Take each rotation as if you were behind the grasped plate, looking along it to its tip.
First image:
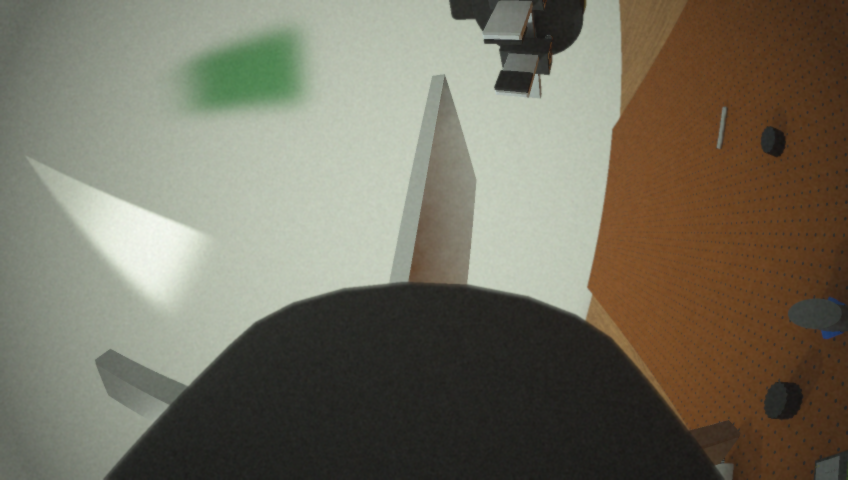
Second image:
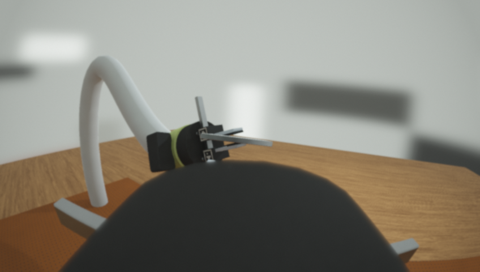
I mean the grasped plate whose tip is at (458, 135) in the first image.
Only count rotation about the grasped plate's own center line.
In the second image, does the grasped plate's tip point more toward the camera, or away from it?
toward
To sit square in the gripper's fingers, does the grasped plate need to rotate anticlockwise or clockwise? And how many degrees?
clockwise, 20°
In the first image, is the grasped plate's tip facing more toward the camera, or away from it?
away
